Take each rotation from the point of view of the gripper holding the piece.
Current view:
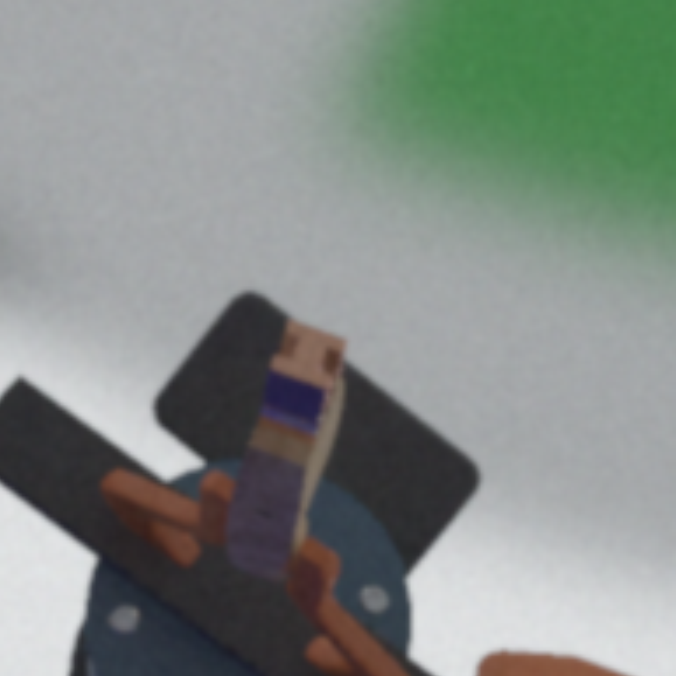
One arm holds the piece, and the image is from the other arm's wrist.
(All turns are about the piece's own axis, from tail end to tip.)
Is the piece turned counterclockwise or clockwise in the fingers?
clockwise
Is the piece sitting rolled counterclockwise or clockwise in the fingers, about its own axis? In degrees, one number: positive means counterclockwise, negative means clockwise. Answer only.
-16
